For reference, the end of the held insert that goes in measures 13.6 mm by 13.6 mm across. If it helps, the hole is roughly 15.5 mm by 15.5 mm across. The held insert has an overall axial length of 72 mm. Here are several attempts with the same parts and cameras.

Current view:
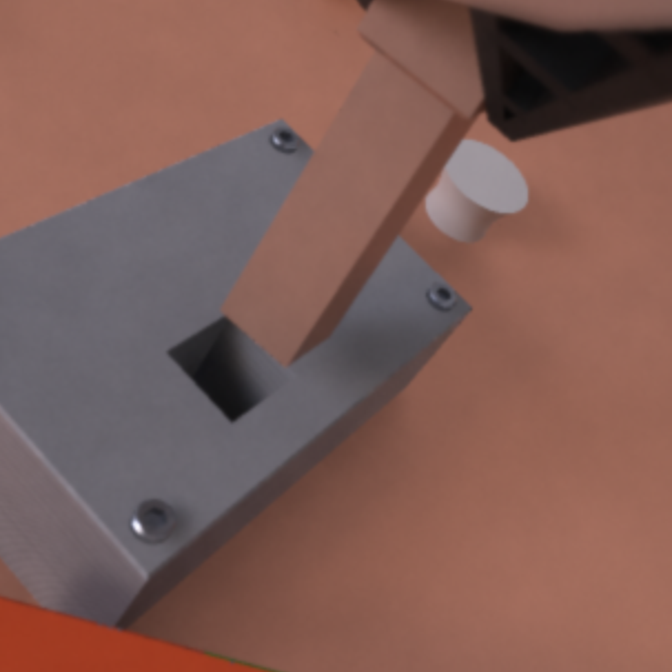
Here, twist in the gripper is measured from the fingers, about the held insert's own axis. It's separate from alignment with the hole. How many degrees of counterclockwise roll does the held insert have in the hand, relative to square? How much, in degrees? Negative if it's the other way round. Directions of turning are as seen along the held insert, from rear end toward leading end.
0
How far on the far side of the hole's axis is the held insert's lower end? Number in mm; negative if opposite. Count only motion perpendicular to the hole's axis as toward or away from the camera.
2
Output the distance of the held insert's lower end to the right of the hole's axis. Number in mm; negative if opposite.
2
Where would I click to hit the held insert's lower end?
[275, 325]

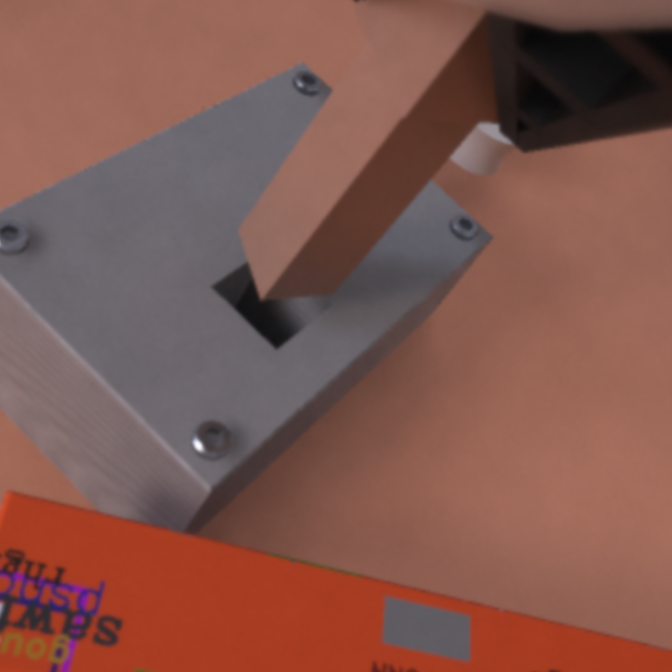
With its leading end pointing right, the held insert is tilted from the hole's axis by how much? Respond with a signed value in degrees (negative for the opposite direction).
-4
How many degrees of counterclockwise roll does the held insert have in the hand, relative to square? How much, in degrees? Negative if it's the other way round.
-29
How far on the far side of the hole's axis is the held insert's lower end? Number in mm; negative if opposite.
2
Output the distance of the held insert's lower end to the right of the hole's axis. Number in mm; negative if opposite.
-1
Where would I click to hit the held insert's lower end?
[285, 263]

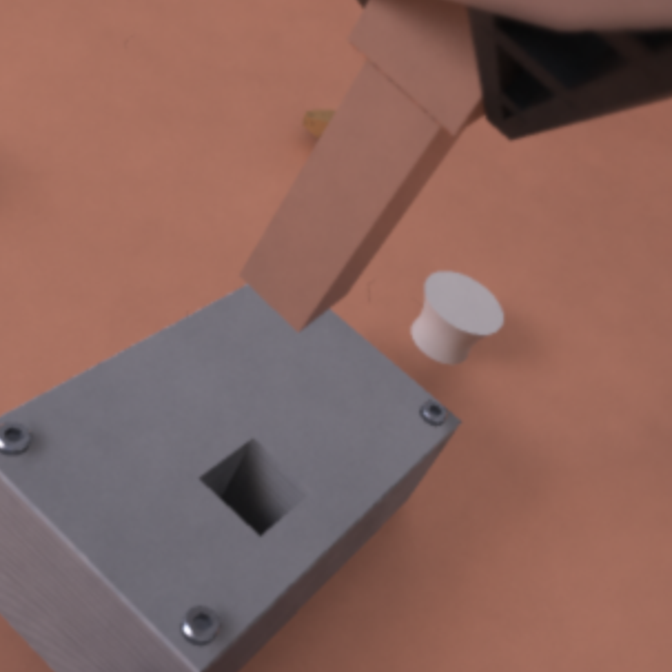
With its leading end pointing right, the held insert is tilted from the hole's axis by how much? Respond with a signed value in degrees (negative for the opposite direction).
-5
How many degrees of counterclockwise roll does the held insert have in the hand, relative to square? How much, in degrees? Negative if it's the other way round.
0
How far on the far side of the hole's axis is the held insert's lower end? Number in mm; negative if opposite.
4
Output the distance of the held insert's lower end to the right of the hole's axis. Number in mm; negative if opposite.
-11
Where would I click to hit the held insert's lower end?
[293, 286]

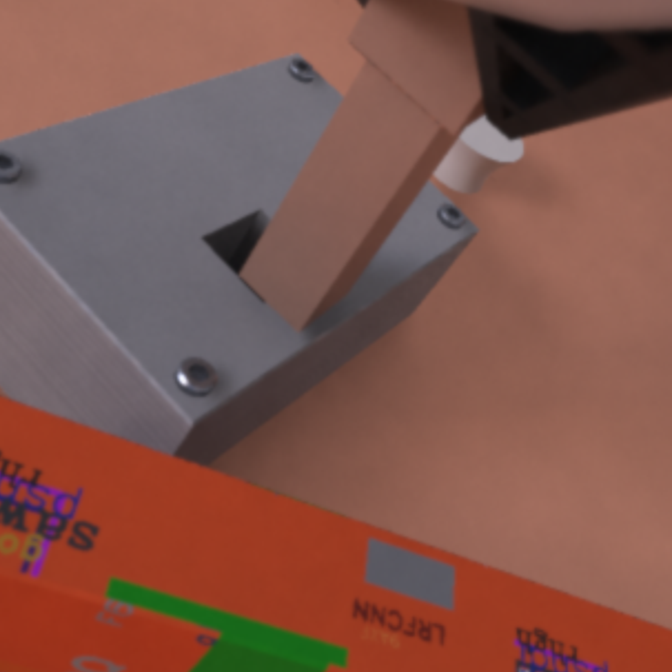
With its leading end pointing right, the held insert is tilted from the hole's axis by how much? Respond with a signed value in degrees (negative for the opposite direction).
1
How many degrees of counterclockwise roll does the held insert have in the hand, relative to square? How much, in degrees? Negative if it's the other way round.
0
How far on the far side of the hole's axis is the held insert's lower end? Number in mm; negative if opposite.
-4
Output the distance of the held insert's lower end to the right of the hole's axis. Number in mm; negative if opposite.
7
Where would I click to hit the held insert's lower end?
[293, 286]
